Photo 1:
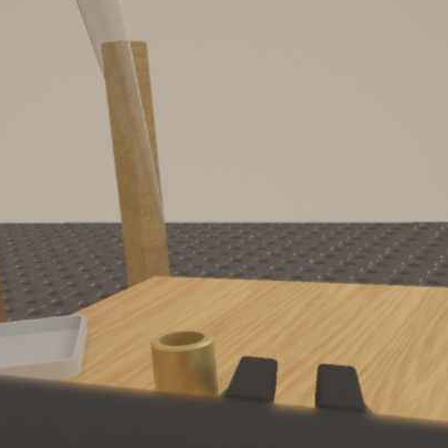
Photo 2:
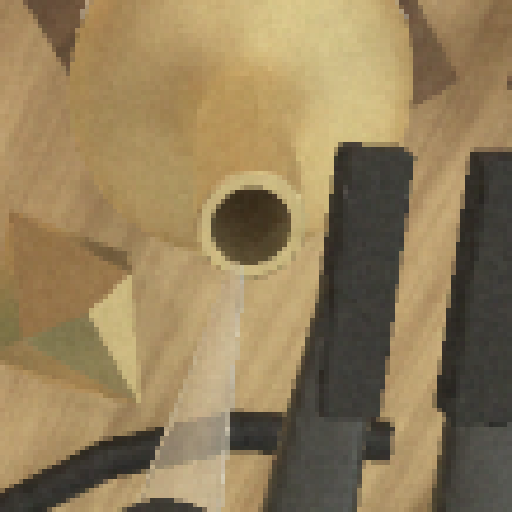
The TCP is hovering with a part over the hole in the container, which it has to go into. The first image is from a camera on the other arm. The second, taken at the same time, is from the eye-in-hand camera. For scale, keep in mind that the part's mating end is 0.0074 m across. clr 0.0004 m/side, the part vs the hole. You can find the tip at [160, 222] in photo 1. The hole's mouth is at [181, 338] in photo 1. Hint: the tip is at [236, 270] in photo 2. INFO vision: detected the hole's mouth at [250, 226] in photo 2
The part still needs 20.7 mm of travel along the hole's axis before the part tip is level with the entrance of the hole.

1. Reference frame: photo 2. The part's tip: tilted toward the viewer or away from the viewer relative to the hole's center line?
toward

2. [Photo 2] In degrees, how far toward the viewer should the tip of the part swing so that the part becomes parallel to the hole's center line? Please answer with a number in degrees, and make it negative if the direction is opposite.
-12

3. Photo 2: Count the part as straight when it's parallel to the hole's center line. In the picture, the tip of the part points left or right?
right

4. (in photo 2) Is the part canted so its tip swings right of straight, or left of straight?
Right

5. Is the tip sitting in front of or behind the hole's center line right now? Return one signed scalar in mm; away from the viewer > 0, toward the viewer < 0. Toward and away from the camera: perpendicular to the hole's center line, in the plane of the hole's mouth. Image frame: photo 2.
-2

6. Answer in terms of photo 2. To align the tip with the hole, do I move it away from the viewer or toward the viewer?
away
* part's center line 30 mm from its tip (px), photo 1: [112, 47]
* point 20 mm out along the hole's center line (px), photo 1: [170, 227]
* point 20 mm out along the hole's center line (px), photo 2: [256, 286]
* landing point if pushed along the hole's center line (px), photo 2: [233, 209]
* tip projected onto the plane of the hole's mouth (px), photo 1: [172, 336]

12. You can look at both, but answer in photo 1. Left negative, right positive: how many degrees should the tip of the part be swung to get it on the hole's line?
-9°

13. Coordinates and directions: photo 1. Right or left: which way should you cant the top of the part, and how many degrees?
Right, 9 degrees
